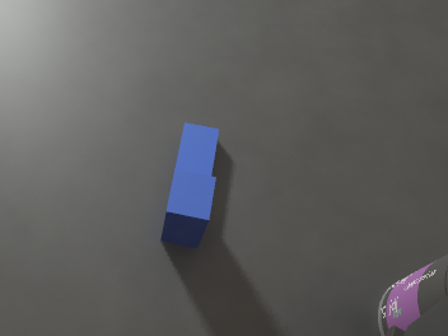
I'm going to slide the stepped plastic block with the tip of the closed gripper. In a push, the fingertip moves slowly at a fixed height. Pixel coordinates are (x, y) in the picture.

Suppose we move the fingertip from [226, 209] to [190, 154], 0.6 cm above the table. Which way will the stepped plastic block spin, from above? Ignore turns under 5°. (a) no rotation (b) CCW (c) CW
b
